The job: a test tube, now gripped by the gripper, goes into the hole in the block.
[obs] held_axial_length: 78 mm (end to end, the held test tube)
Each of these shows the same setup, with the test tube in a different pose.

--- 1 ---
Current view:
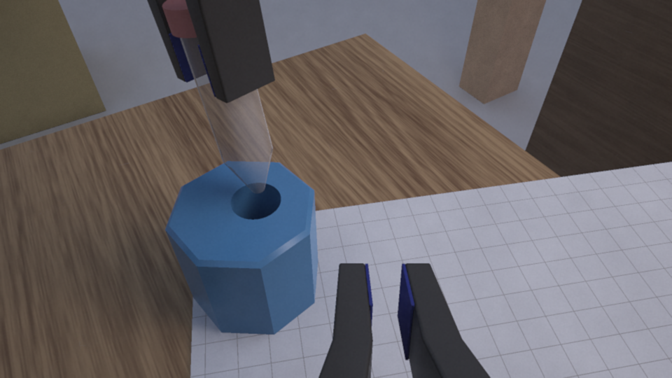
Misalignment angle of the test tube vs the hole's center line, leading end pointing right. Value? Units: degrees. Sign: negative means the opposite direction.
6

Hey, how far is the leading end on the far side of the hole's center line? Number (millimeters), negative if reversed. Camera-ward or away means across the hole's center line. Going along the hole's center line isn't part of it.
0.5
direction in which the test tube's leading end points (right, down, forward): [0.15, 0.78, 0.61]
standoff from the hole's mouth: 5.6 mm

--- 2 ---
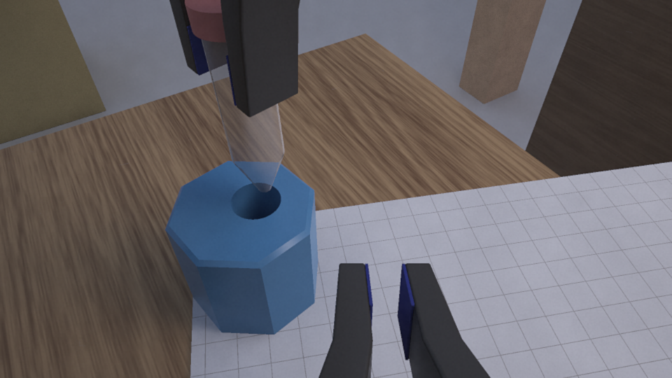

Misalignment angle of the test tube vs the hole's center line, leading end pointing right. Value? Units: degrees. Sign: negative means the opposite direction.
1

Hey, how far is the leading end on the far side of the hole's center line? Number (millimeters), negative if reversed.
-2.8
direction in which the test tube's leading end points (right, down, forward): [0.05, 0.72, 0.70]
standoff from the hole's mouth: 9.4 mm

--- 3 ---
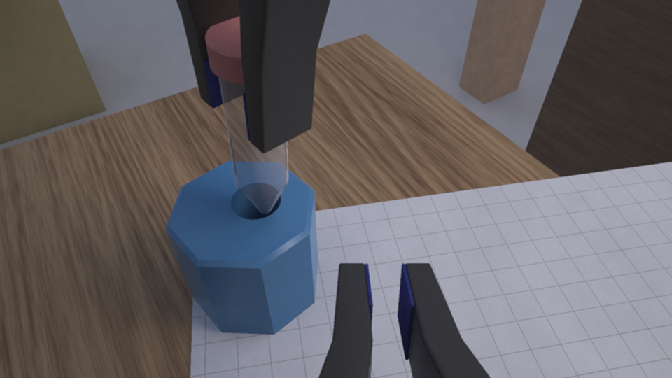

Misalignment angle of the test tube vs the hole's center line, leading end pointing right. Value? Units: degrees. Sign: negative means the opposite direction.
-2

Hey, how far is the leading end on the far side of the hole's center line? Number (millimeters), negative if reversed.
-7.3
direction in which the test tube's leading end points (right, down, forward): [-0.04, 0.67, 0.74]
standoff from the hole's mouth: 1.8 mm
